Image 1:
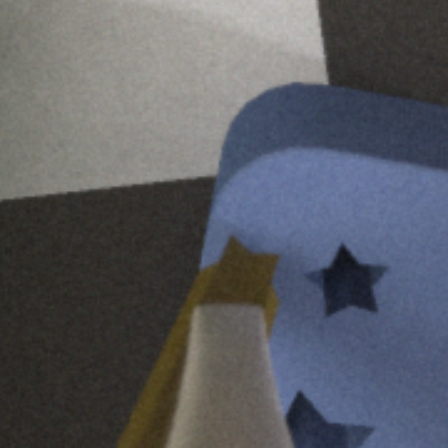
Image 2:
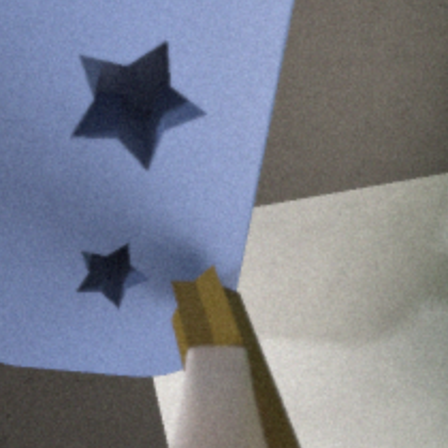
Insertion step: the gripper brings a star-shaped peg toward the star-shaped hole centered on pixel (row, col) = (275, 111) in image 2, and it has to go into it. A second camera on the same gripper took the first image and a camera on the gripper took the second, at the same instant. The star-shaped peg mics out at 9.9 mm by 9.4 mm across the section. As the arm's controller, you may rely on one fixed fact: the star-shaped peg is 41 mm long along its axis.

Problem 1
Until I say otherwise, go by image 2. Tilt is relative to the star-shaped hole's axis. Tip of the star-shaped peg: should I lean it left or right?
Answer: Right.
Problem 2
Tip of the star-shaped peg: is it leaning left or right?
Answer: Left.
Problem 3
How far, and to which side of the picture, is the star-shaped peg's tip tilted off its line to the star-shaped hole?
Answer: 7.4° to the left
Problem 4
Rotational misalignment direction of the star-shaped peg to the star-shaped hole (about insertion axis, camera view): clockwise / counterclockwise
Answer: counterclockwise
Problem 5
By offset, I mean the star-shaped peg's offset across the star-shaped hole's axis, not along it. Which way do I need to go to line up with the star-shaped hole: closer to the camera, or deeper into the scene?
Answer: Closer to the camera.
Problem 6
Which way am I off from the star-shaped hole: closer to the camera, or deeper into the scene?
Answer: Deeper into the scene.
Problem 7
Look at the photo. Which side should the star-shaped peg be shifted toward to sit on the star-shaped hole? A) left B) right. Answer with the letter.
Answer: A
